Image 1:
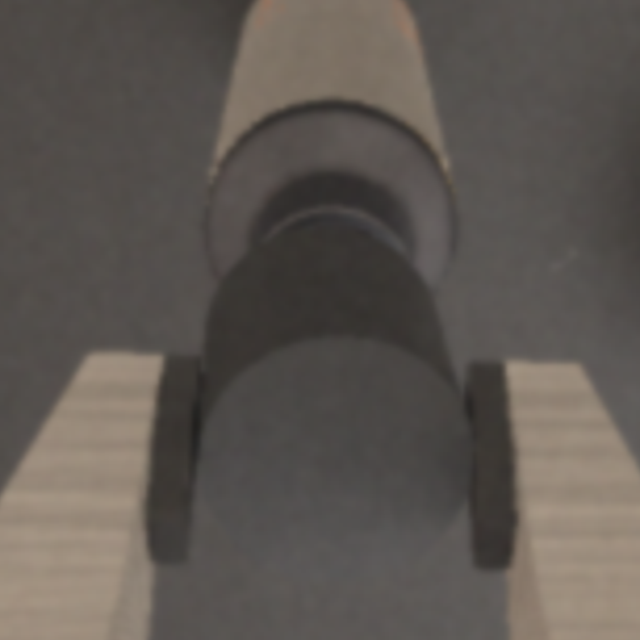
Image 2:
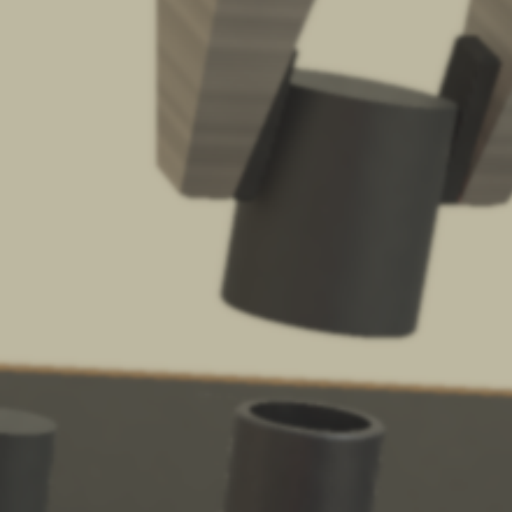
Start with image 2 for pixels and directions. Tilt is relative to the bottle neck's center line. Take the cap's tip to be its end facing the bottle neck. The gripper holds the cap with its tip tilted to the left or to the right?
The tip is tilted to the left.
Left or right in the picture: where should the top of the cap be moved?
Left
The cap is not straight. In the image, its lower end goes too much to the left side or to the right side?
left
